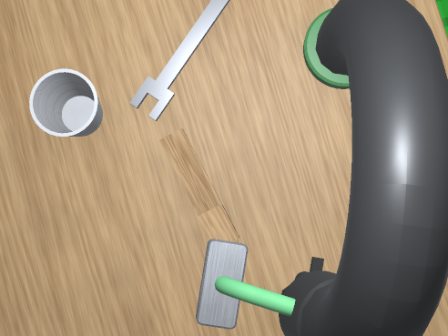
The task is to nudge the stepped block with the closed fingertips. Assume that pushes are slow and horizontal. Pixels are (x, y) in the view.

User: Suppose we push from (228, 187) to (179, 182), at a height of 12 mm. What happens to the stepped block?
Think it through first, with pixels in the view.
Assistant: In the view, it goes mostly left.
The center of mass is at (206, 203).
The push's line passes above the center of mass.
Pushing left, above the center of mass, turns it counterclockwise.
Answer: It slides, and turns counterclockwise by about 30° (seen from above).
